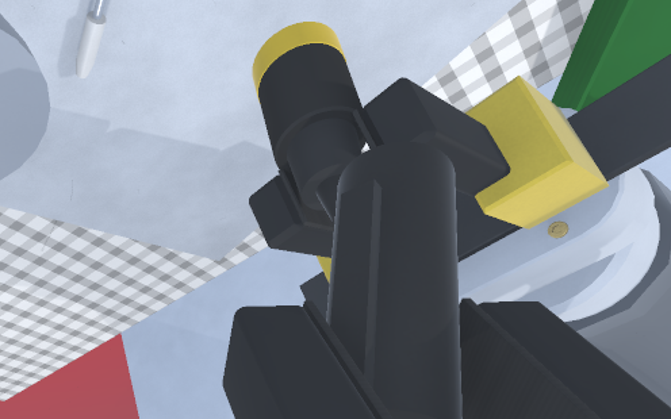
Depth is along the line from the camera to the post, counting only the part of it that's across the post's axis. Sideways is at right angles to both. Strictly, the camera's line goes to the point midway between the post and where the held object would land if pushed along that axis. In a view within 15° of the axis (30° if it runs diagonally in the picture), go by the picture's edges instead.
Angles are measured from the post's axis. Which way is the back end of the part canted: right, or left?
It's canted left.

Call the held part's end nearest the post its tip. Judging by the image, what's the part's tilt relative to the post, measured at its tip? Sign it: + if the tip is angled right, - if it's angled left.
14°

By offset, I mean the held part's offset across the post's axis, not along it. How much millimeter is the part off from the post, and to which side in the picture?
10.5 mm to the right

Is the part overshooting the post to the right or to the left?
right

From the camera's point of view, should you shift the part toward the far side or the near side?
The far side
